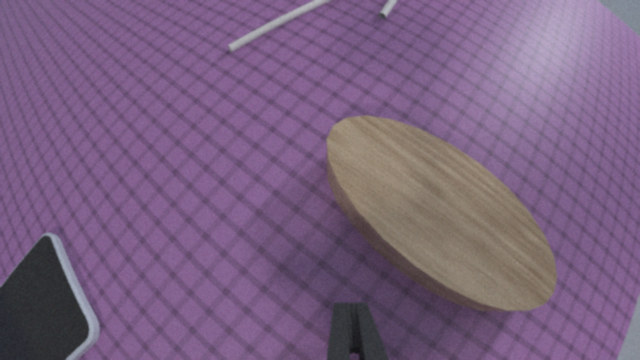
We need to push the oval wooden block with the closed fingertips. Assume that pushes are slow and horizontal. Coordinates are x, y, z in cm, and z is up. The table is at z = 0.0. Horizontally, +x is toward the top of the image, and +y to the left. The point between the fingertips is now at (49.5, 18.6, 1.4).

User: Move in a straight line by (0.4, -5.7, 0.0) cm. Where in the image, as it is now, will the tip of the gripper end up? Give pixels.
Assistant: (477, 288)

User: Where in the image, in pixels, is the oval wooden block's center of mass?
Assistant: (442, 219)

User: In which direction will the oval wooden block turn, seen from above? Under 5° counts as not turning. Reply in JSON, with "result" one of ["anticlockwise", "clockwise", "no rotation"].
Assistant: {"result": "anticlockwise"}

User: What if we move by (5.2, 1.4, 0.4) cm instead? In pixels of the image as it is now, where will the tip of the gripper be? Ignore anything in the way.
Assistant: (315, 181)

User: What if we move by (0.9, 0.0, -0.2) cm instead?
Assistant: (349, 284)

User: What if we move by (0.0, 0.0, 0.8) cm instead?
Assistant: (351, 306)

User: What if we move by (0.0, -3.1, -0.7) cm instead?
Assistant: (419, 301)
